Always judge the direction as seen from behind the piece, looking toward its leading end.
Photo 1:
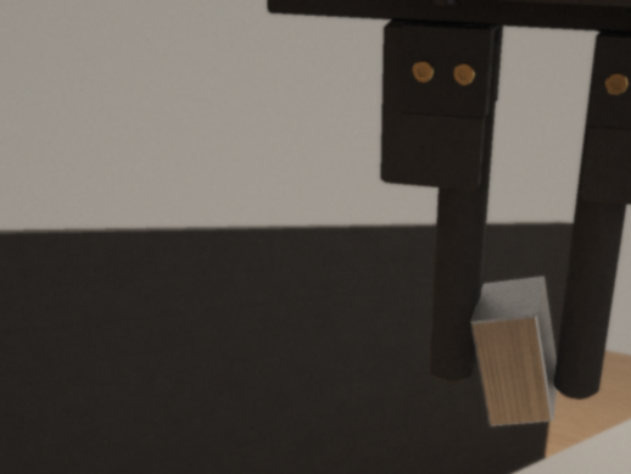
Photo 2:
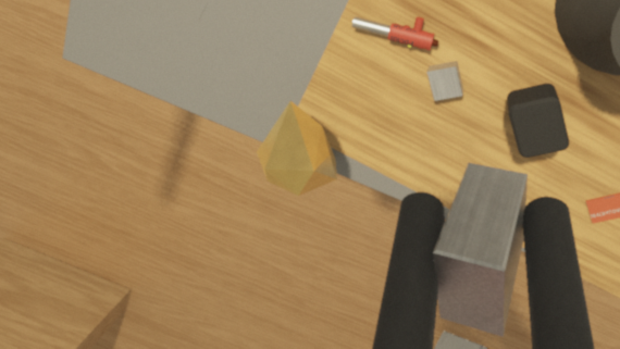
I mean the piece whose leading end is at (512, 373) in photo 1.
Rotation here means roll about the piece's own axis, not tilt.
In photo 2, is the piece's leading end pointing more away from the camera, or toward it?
Away
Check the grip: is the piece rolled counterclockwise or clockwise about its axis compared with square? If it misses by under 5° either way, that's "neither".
Clockwise
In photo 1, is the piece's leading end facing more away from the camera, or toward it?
Toward
